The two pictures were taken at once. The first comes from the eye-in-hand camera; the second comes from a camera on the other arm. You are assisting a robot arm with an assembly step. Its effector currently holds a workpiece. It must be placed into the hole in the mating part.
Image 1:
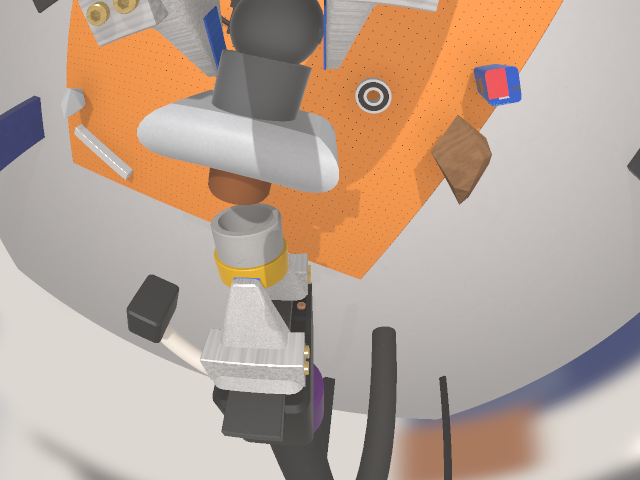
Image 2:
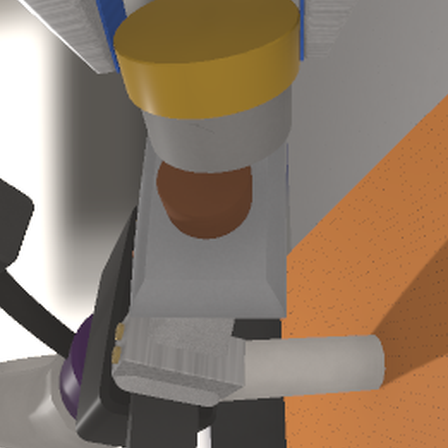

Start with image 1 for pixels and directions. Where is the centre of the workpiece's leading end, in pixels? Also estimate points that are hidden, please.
[238, 188]
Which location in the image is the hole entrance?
[245, 217]
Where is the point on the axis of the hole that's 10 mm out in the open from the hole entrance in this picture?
[242, 193]
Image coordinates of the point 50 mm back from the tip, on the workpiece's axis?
[273, 38]
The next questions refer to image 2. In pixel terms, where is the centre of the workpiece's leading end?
[203, 174]
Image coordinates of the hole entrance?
[220, 125]
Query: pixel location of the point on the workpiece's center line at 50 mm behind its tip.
[219, 248]
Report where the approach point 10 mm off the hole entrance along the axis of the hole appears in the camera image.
[226, 162]
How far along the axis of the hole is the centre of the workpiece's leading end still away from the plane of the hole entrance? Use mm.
14.2 mm
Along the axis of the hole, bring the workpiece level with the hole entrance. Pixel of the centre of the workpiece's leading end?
[192, 125]
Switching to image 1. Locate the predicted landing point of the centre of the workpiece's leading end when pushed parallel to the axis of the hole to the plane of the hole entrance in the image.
[243, 224]
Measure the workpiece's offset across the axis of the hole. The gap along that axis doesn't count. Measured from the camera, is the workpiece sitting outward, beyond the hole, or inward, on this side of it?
Inward
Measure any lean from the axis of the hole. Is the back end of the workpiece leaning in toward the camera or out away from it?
toward
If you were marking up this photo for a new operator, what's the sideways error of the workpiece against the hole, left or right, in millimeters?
Left, 1.0 mm
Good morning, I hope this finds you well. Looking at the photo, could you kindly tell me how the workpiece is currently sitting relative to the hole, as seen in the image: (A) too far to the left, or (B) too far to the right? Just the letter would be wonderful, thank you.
A
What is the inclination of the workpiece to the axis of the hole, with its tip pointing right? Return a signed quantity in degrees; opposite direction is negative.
-14.8
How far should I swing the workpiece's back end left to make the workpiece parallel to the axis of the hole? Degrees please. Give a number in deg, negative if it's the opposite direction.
14.8
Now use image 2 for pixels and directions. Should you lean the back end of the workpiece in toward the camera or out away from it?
toward
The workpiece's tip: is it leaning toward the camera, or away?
toward
